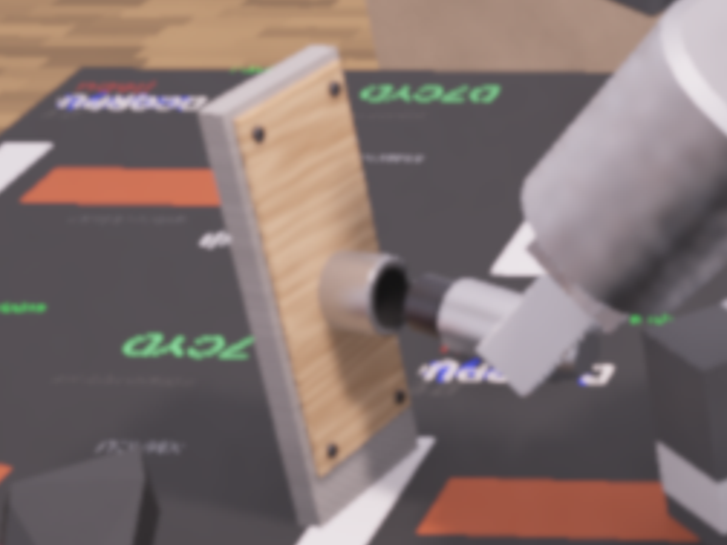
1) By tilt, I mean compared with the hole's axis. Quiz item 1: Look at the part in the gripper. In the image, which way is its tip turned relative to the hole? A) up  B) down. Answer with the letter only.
A
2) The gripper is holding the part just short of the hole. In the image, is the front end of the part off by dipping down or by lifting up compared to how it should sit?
up
